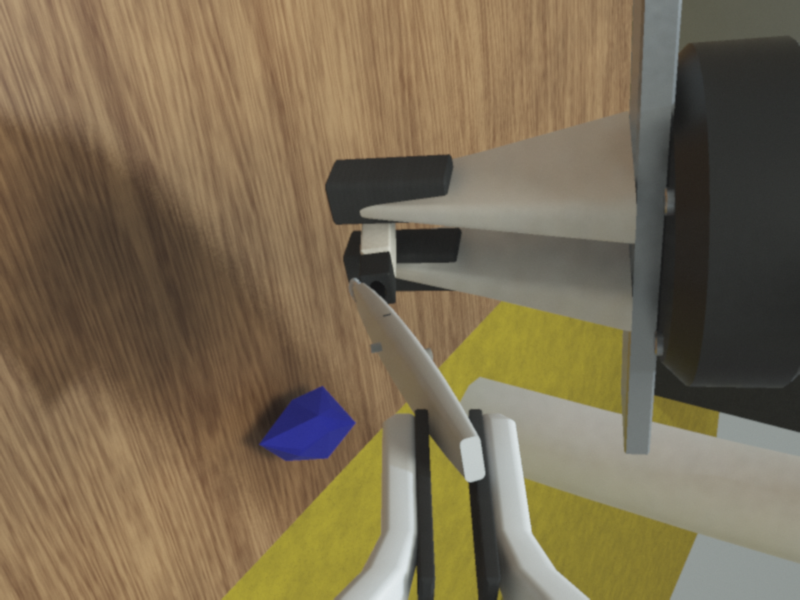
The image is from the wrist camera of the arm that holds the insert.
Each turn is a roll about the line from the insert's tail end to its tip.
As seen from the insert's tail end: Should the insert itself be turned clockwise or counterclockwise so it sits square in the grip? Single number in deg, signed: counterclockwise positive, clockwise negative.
-10
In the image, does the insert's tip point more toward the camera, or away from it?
away
